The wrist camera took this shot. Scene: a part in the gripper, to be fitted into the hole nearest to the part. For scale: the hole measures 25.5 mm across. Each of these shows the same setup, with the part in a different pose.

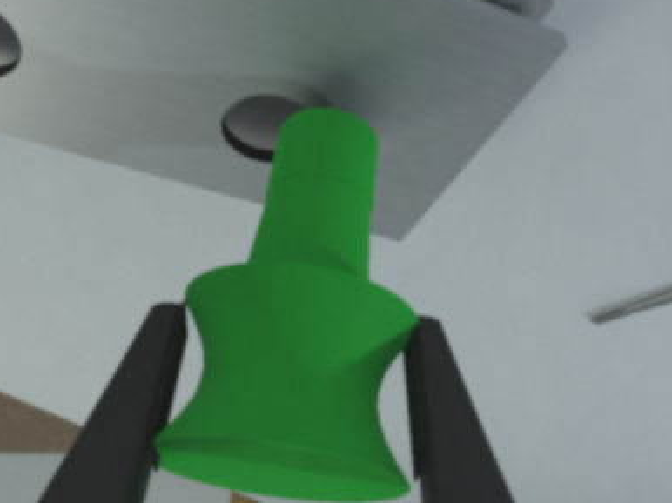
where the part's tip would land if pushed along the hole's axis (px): (329, 118)
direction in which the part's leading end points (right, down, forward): [0.11, -0.80, 0.59]

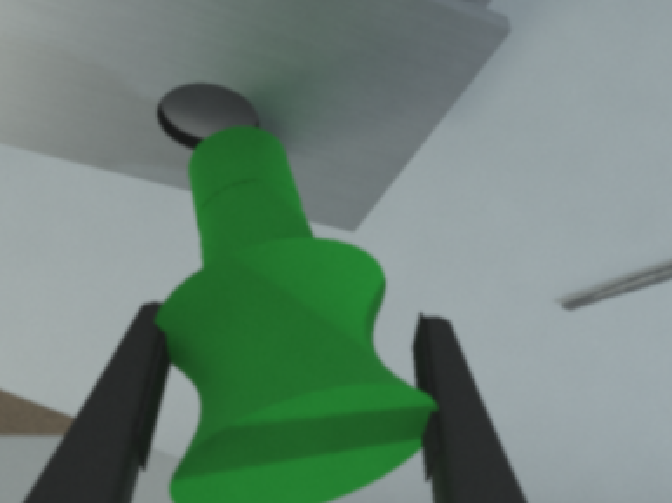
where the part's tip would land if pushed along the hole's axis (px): (239, 144)
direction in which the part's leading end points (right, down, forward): [-0.28, -0.67, 0.68]

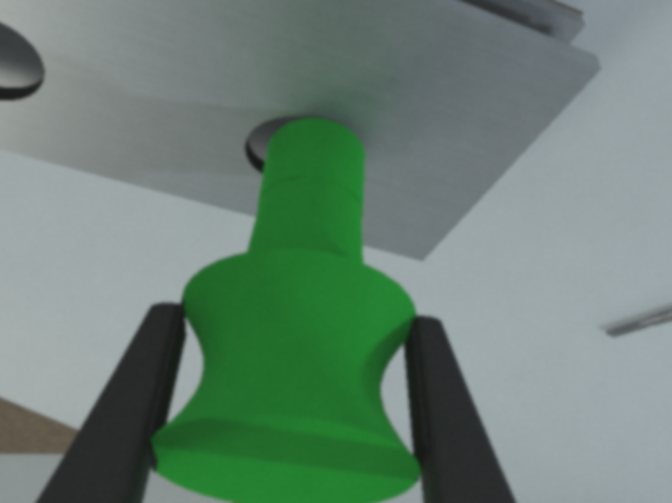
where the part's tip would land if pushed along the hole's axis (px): (316, 149)
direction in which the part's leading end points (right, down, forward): [0.04, -0.73, 0.68]

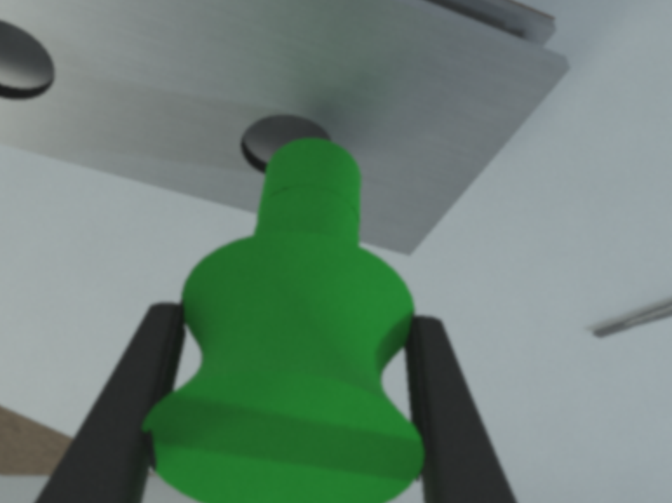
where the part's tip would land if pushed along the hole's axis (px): (315, 147)
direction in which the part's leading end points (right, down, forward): [0.03, -0.60, 0.80]

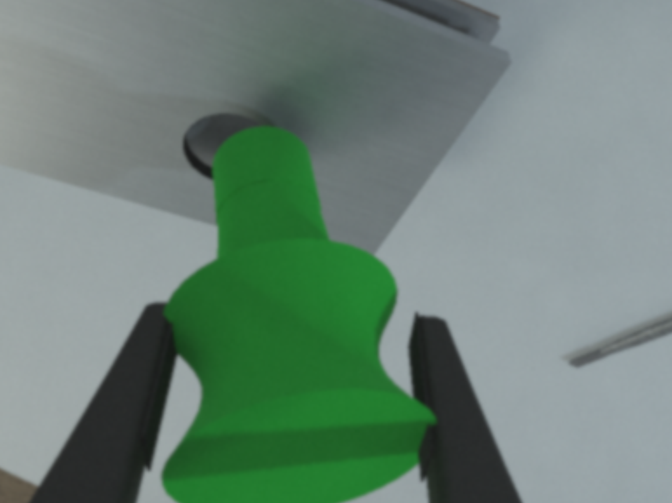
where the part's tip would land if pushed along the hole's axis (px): (264, 142)
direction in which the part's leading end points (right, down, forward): [-0.19, -0.67, 0.71]

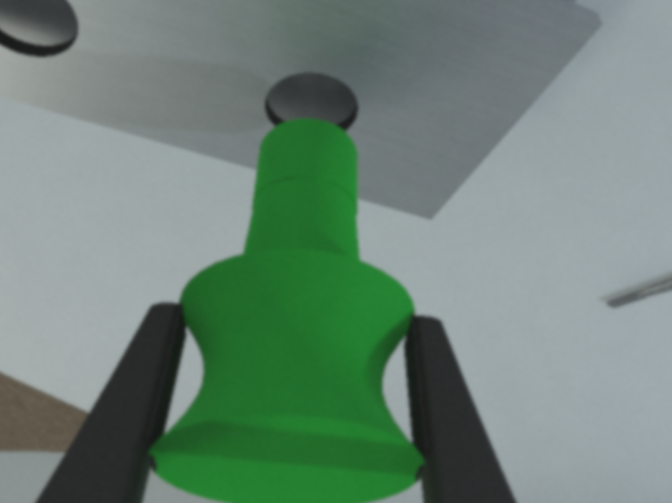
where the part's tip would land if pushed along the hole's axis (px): (311, 108)
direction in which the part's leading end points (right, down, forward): [0.01, -0.73, 0.68]

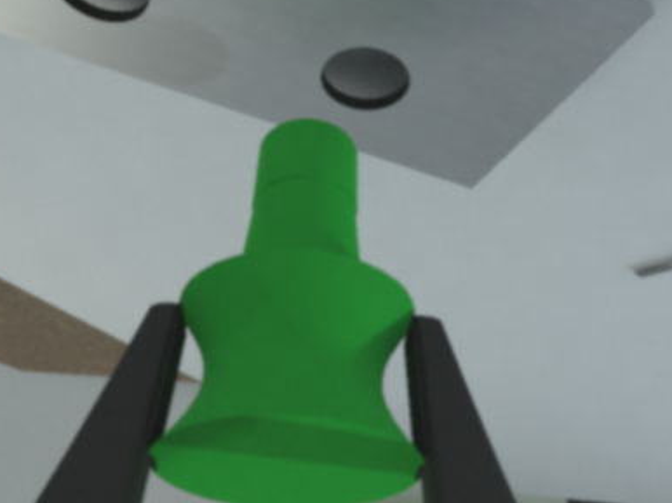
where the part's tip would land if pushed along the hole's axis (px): (319, 72)
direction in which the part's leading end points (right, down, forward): [0.01, -0.73, 0.68]

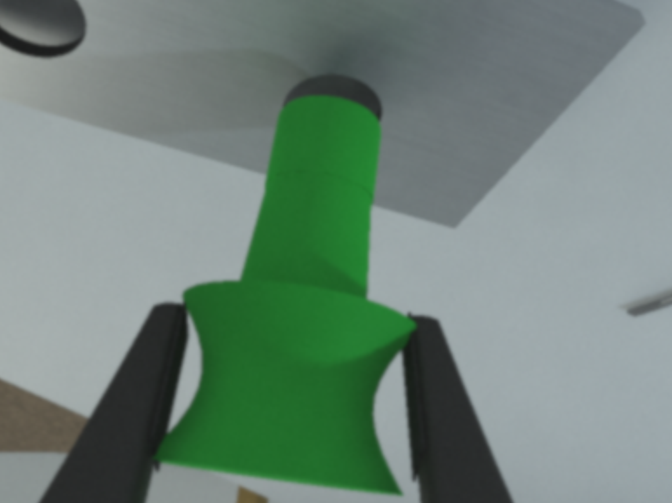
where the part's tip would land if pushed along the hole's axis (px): (331, 94)
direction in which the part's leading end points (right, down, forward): [0.12, -0.88, 0.45]
